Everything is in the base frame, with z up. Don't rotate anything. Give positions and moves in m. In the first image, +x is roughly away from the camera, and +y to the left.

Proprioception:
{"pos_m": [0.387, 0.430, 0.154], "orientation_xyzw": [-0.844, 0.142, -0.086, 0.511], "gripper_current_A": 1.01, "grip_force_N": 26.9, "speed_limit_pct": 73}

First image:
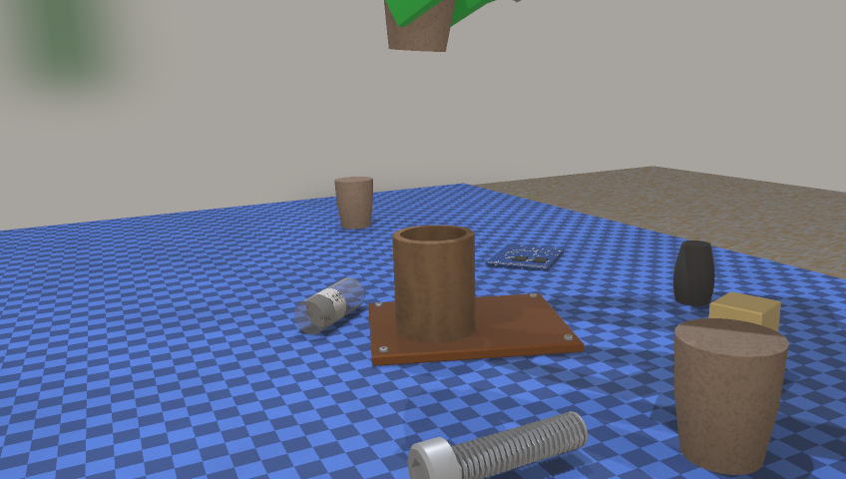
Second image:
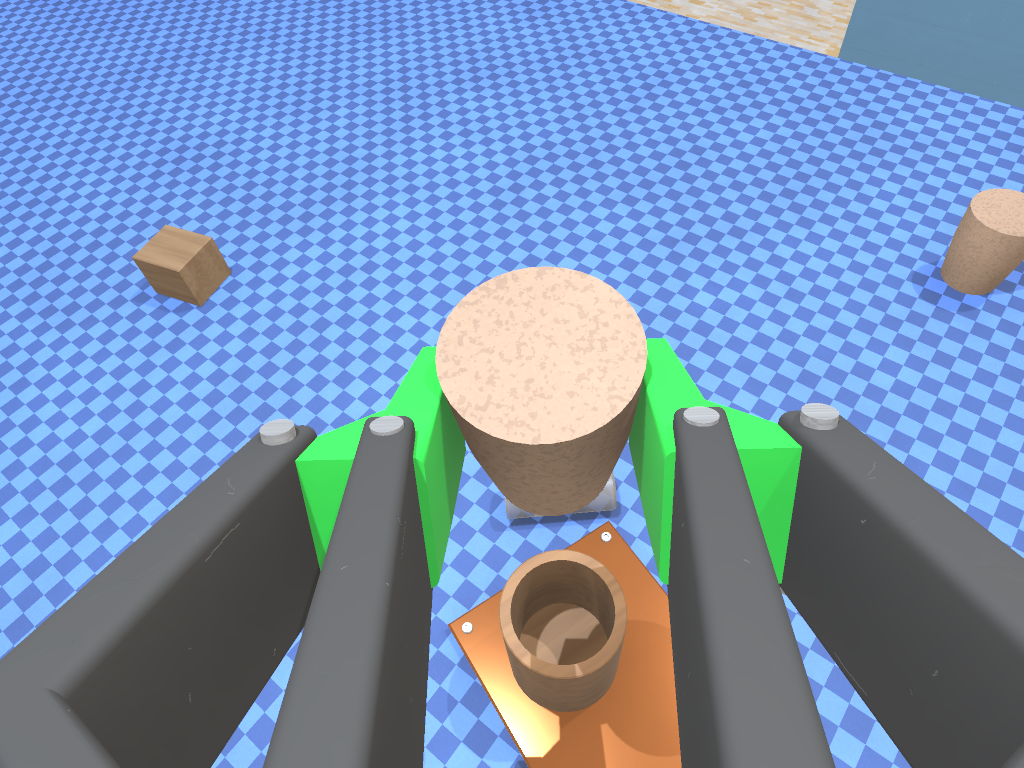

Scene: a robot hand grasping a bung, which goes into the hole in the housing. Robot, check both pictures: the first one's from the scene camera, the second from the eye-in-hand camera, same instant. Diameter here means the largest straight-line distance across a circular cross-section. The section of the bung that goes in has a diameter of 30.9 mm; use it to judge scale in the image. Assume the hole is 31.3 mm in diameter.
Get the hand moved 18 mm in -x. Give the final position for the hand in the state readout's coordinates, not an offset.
[0.369, 0.430, 0.154]
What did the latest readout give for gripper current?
1.01 A
